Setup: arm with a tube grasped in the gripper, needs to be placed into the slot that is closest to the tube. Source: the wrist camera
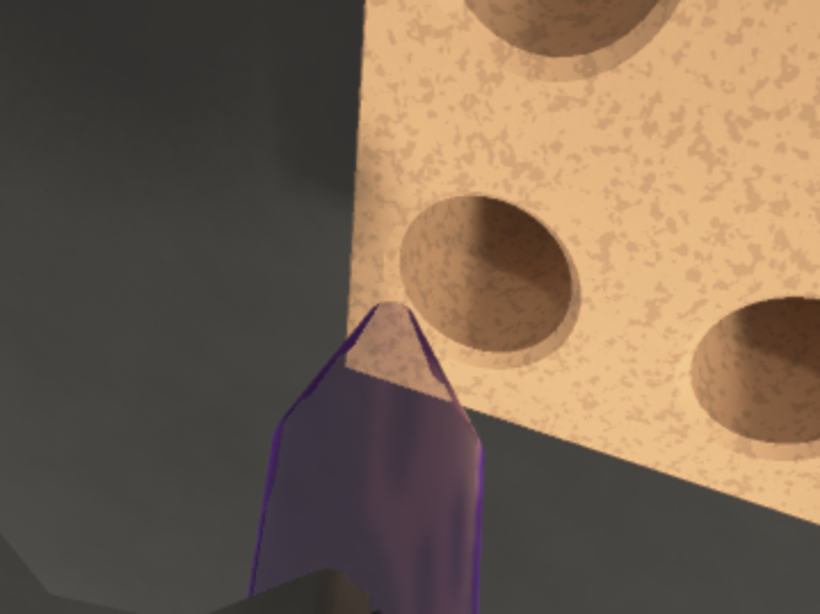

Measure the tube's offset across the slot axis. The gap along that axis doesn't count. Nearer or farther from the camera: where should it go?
farther
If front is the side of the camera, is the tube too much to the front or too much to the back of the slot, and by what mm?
Too much to the front, 9.3 mm.
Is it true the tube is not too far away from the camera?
Yes
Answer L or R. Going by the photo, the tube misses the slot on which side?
L
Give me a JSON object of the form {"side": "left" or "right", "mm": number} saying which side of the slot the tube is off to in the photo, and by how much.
{"side": "left", "mm": 9.9}
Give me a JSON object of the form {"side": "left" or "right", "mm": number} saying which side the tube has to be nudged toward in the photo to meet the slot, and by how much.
{"side": "right", "mm": 9.9}
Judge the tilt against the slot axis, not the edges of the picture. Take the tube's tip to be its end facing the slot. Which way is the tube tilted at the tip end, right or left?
Left
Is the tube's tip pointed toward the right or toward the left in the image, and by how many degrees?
Toward the left, 15°
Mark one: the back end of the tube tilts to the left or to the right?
right
